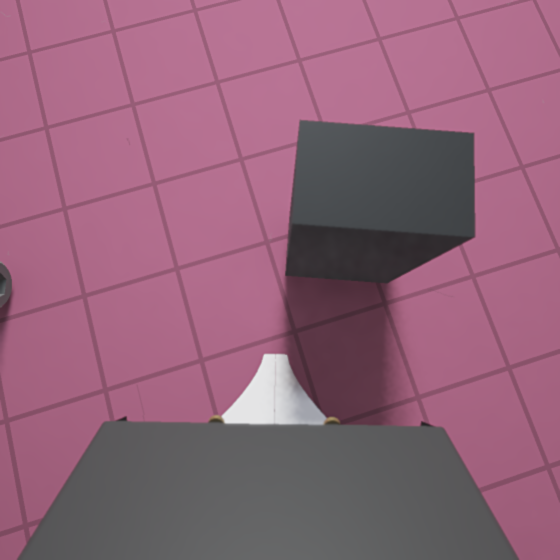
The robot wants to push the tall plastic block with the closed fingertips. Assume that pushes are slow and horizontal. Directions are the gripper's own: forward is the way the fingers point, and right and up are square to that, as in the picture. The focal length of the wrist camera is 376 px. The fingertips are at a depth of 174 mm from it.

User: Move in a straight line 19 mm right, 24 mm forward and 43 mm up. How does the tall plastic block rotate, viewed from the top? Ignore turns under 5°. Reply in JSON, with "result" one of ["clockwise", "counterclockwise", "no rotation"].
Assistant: {"result": "clockwise"}

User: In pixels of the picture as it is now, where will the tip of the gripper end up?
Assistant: [316, 254]
